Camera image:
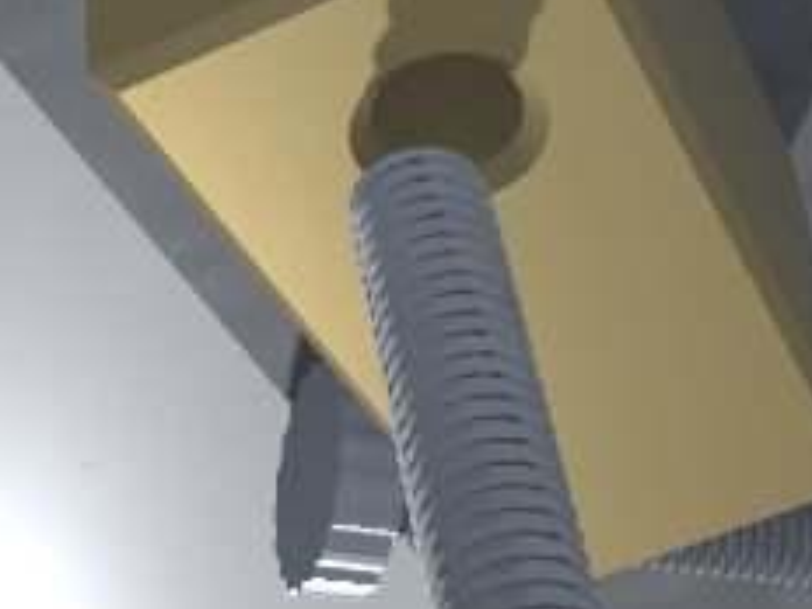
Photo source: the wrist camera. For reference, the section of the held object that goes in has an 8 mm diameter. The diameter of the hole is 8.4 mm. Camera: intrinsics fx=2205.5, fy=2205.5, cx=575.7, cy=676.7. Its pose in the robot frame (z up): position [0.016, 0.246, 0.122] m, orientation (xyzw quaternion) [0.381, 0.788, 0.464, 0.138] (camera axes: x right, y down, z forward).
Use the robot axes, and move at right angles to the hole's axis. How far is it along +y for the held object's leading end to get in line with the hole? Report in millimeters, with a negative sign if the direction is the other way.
-0.5
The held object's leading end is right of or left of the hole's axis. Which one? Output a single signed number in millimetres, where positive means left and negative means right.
2.2
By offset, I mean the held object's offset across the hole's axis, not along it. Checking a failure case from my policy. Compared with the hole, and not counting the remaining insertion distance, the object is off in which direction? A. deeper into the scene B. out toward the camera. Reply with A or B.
A
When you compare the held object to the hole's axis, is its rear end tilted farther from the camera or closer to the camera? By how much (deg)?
5° closer
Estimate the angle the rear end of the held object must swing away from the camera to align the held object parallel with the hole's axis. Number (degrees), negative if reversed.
5
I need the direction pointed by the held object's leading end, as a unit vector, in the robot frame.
[0.11, 0.02, -0.99]
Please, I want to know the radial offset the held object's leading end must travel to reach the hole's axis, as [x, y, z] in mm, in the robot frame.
[-3.5, -0.5, 0.0]
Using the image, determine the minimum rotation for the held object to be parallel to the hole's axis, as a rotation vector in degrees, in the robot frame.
[-1, 6, 0]
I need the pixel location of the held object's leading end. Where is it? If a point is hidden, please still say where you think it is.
[419, 200]
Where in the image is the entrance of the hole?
[449, 131]
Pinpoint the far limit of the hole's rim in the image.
[457, 186]
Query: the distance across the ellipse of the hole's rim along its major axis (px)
156
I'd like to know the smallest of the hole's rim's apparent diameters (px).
116
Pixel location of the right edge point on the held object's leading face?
[488, 188]
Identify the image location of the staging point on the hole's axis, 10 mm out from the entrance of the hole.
[470, 267]
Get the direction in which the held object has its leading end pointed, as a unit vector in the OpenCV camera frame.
[-0.19, -0.78, 0.60]
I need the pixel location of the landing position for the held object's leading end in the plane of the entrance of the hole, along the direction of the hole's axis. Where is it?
[415, 173]
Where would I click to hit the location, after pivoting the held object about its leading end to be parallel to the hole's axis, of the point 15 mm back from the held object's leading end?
[448, 413]
